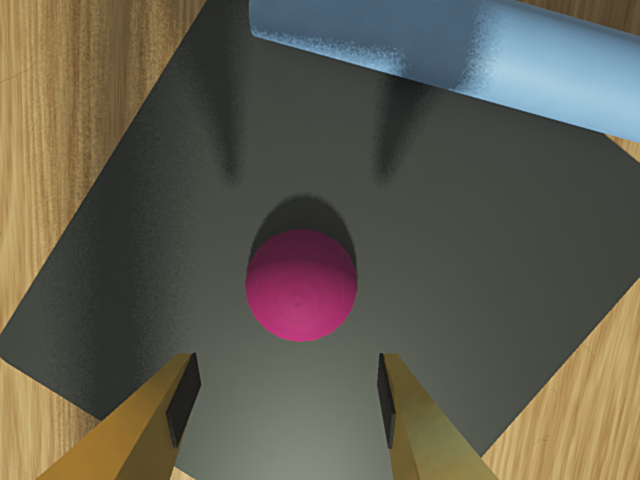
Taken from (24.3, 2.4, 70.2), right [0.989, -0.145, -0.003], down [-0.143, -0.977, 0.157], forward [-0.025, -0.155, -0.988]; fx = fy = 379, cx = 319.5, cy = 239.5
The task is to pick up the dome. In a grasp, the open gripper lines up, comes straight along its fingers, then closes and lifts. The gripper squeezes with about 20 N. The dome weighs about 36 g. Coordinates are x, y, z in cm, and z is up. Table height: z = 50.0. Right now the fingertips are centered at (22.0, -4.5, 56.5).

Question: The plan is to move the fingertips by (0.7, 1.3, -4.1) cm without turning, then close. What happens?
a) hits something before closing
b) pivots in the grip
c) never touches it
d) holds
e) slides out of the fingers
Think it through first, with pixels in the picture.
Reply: Open fingertips: (234, 301) and (375, 302)
Their height above the table: 2.5 cm
Way in: clear.
The fingers overlap it by 0.6 cm from their tips.
They meet a corner or a slope.
That's too steep for friction to hold.
Answer: e

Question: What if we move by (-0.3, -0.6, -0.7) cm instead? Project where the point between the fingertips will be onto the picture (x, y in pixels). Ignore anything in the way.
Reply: (284, 375)

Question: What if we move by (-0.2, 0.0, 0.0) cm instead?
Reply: (284, 369)

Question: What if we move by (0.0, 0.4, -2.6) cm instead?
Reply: (291, 332)

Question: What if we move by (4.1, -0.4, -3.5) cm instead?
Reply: (380, 329)

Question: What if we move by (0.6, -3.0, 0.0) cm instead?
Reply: (315, 435)

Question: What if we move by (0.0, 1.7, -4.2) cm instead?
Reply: (290, 293)

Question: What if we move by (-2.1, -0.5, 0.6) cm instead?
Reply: (234, 397)
